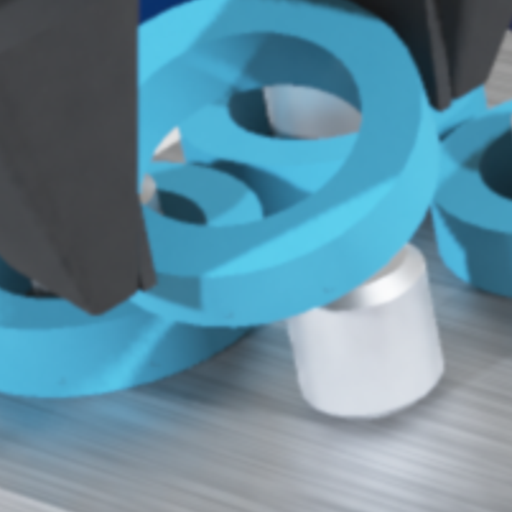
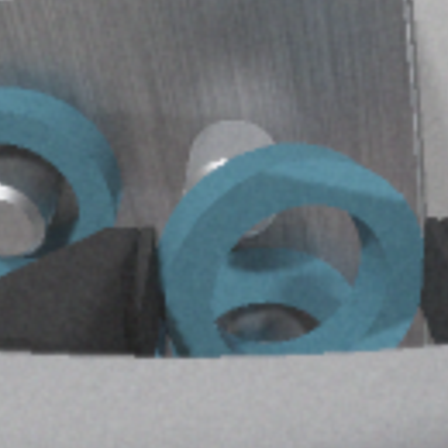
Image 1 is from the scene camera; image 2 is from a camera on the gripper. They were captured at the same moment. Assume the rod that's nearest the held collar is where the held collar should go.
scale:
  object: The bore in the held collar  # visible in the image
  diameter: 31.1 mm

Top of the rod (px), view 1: (349, 261)
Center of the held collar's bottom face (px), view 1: (261, 179)
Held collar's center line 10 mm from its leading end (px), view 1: (241, 133)
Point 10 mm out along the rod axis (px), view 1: (337, 197)
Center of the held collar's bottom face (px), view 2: (281, 267)
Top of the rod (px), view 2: (230, 207)
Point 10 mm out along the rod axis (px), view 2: (227, 237)
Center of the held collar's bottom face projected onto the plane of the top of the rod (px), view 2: (280, 212)
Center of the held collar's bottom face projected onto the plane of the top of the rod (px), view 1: (285, 290)
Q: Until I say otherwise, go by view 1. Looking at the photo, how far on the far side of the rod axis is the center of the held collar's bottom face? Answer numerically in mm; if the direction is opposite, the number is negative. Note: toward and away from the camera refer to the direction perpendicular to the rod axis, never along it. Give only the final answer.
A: -4
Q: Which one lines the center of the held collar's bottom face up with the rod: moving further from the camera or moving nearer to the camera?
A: Further
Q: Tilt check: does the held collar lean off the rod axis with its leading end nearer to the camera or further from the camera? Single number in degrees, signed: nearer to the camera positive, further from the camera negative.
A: -23.1
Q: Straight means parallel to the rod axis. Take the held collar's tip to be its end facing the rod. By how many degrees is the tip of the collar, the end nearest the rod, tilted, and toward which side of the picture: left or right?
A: 6.5° to the right
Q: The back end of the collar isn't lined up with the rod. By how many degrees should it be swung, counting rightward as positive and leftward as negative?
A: +6.5°
